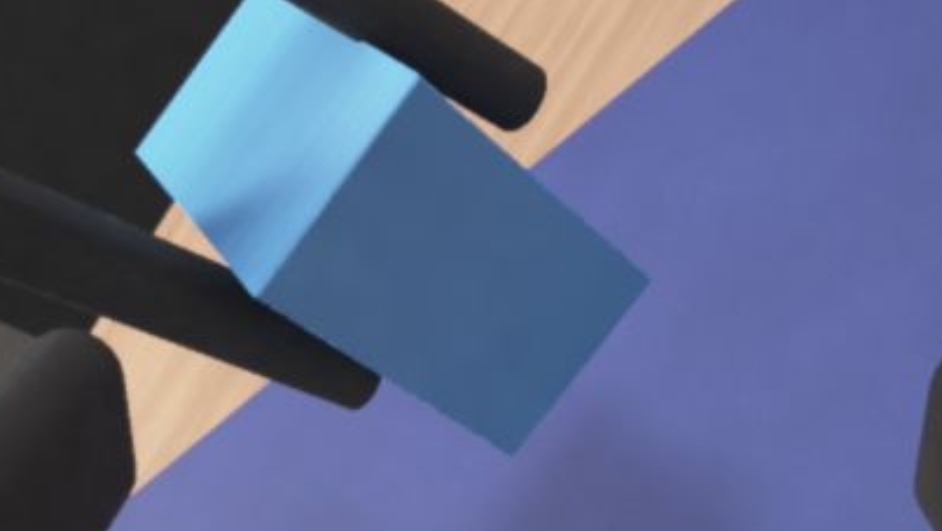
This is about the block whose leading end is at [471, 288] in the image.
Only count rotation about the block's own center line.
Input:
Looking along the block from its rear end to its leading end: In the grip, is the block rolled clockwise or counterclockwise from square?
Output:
counterclockwise

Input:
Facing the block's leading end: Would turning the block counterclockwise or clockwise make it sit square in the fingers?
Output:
counterclockwise
